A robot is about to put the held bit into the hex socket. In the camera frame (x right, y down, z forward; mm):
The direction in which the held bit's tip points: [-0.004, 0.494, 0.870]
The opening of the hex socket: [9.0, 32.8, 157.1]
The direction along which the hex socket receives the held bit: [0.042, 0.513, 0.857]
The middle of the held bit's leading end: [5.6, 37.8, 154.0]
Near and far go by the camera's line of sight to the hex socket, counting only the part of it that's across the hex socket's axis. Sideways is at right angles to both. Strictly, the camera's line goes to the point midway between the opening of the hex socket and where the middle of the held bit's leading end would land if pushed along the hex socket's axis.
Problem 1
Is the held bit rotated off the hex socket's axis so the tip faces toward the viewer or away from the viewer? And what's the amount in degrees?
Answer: Away, 1 degree
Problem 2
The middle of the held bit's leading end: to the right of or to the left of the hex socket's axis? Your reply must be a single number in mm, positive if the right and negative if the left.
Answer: -3.3
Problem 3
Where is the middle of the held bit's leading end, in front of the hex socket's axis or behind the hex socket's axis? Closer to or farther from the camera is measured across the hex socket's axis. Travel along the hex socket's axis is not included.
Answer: In front
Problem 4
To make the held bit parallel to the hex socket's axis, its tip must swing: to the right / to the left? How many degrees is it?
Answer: Right, 3 degrees
